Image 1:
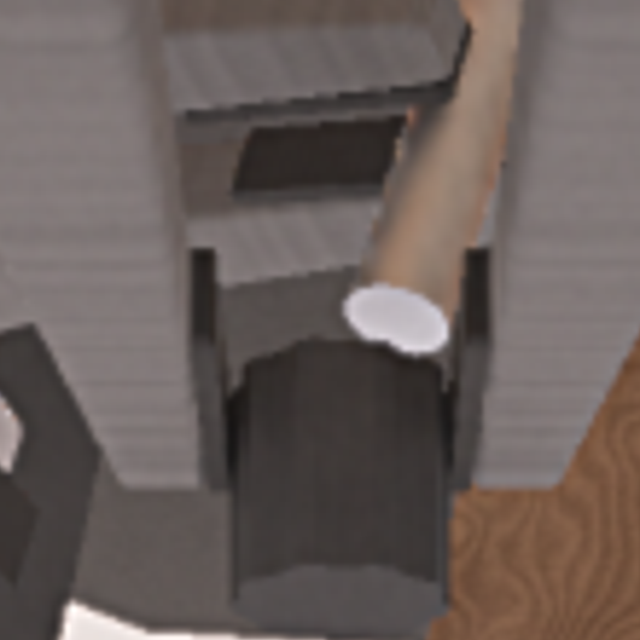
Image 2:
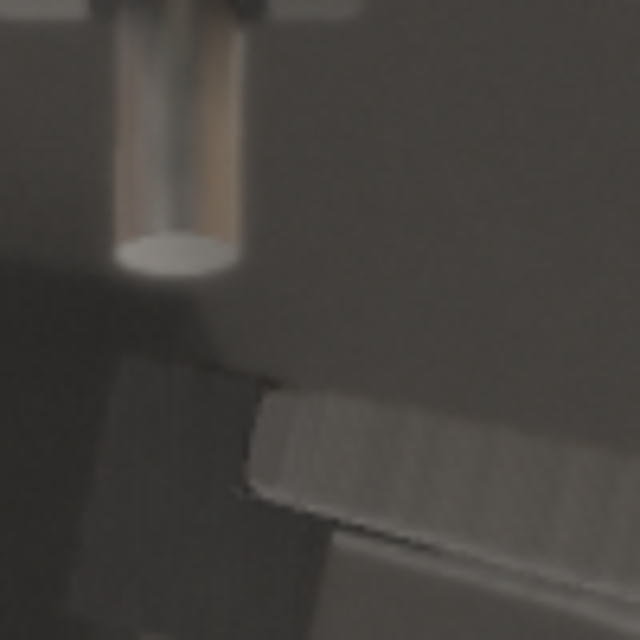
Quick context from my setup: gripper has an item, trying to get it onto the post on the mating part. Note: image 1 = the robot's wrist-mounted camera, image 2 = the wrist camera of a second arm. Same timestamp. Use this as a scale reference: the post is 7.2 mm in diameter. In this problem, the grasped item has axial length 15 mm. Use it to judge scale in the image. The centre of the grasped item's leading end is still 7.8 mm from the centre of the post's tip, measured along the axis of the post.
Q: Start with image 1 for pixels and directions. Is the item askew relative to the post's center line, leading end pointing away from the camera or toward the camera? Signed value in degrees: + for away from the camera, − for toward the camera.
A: -5
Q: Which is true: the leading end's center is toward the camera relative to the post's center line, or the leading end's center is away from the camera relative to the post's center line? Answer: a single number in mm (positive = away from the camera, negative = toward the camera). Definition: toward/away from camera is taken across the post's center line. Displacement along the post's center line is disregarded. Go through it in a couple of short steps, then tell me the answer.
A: Image 1: leading end at (340, 385), post at (397, 320)
Image 2: leading end at (238, 381), post at (177, 255)
Let g be the gap along the axis, d the offset away from image 1's camera, and s the offset to the right in image 1
s ≈ -2.3 mm
In image 1 it looks 5.0 mm out along the axis: 0.83 g + 0.55 d = 5.0
In image 2 it looks 3.5 mm across the axis (right is positive): -0.85 d - 0.52 s = 3.5
Solving: g = 7.8 mm, d = -2.7 mm
Answer: -2.7
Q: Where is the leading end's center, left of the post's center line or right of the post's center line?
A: Left
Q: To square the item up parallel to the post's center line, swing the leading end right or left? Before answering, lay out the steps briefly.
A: Leading end at (340, 385)
10 mm back along its center line: (340, 528)
If it were straight, that would be at (298, 514)
The difference has a component of 43.5 px right
At about 15.43 px/mm, that's 43.5 / 15.43 = 2.8 mm
Its rear end leans asin(2.8 / 10) = 16° that way, so its leading end points left
Answer: Right
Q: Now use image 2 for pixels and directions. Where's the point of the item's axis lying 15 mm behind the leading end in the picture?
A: (182, 635)
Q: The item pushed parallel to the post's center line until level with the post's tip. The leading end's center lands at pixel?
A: (237, 252)
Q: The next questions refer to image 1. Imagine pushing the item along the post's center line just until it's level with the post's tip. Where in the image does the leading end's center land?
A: (372, 287)
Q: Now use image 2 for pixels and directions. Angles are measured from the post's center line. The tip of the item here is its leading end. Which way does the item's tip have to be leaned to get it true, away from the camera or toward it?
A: Away
